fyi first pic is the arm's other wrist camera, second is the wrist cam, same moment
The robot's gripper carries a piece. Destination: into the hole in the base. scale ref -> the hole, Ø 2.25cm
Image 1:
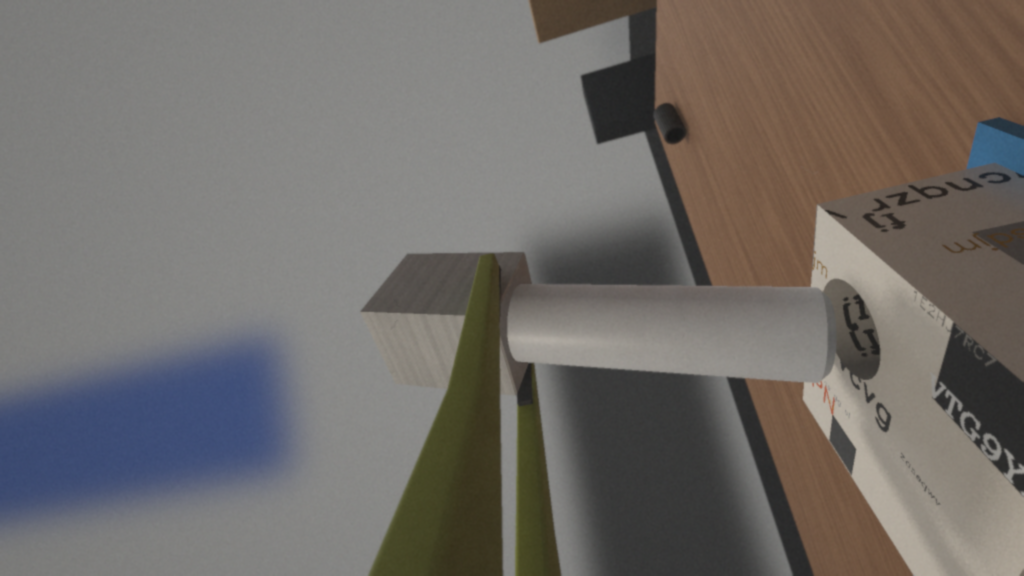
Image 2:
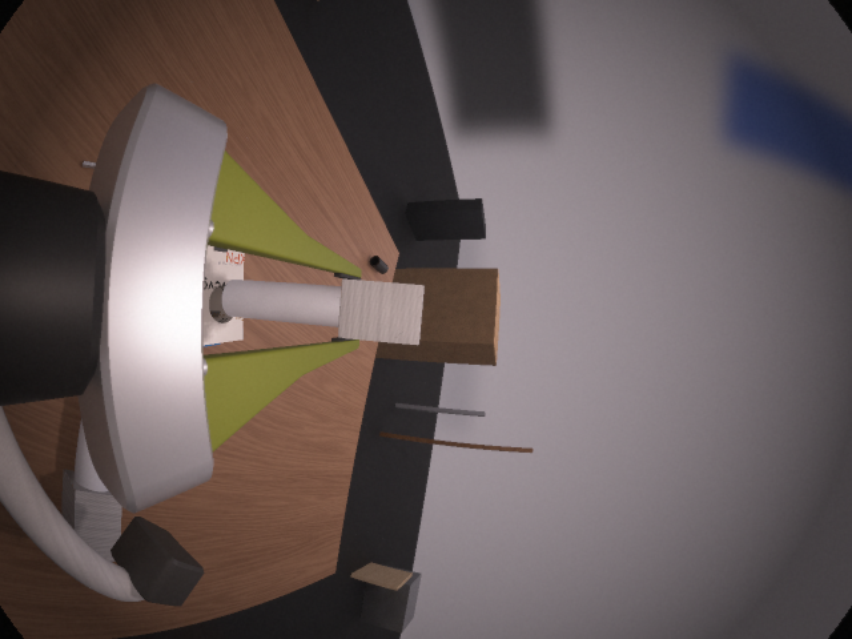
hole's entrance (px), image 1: (848,328)
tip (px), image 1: (826,335)
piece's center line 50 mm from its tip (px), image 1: (606,326)
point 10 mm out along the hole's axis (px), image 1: (799,337)
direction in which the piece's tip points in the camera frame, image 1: [0.93, 0.01, -0.36]
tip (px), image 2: (229,297)
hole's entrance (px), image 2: (223,304)
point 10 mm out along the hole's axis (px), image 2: (233,304)
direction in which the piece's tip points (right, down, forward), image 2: [-1.00, -0.09, -0.02]
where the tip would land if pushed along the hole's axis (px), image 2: (227,297)
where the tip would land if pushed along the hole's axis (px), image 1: (839,332)
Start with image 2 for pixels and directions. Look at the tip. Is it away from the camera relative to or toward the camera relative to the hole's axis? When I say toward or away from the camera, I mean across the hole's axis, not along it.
away
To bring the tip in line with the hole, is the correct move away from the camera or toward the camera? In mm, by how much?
toward, 3.0 mm
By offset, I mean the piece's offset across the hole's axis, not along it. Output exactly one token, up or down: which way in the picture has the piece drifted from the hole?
up
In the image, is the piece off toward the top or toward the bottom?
Top
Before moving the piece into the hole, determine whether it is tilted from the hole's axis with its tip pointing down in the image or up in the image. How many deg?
up, 4.0 degrees
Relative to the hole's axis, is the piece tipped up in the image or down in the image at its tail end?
down
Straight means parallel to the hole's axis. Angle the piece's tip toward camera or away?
away
